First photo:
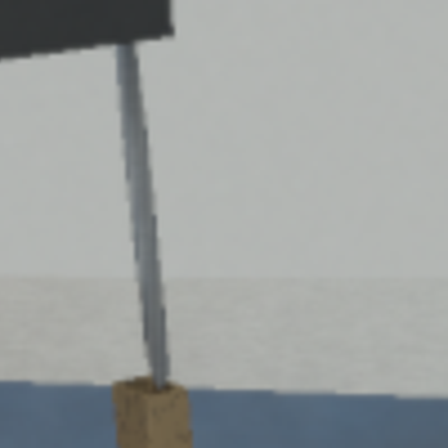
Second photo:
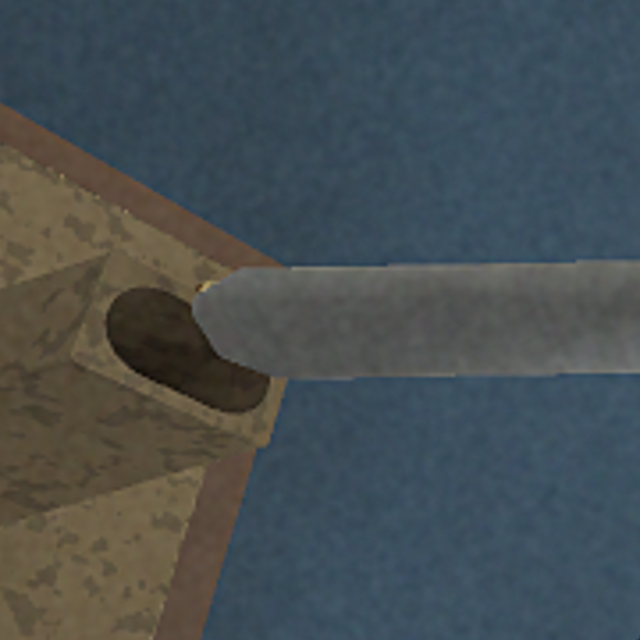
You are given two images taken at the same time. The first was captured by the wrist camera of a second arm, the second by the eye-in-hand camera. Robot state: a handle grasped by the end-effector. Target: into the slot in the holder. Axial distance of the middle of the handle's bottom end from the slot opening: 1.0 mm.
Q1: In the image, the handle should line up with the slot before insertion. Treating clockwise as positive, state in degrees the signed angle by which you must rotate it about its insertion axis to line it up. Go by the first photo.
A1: -21°
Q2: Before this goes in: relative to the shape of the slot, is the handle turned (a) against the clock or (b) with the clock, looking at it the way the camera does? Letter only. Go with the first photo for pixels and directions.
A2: b
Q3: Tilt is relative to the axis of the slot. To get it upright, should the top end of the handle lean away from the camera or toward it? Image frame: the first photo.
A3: away
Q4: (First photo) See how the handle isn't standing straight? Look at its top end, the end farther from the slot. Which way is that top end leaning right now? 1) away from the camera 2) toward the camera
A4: 2
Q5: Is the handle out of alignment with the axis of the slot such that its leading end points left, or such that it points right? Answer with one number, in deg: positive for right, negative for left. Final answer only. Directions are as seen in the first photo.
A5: 1
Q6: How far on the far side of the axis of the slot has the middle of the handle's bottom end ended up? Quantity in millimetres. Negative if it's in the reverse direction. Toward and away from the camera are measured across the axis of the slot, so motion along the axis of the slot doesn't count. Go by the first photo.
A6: 1
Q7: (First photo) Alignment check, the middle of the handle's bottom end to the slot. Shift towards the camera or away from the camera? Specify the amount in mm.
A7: Towards, 1 mm
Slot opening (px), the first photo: [149, 385]
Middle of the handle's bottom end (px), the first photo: [159, 378]
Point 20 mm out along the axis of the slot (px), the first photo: [140, 287]
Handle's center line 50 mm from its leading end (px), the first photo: [134, 136]
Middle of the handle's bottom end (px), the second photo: [215, 325]
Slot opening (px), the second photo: [192, 351]
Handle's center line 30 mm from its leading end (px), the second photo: [575, 318]
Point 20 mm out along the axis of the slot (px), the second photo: [399, 285]
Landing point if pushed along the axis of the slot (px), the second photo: [205, 328]
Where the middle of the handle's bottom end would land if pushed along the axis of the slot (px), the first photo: [160, 383]
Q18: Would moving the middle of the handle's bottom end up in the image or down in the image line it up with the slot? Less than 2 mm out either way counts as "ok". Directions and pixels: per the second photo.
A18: ok
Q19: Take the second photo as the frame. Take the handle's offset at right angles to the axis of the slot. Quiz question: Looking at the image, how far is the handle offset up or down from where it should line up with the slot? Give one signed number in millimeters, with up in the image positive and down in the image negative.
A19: +1 mm
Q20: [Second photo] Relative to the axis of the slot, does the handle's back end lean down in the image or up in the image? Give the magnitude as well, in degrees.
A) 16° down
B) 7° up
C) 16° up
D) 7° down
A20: A
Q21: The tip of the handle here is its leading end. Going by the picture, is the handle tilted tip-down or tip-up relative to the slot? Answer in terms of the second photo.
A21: tip-up
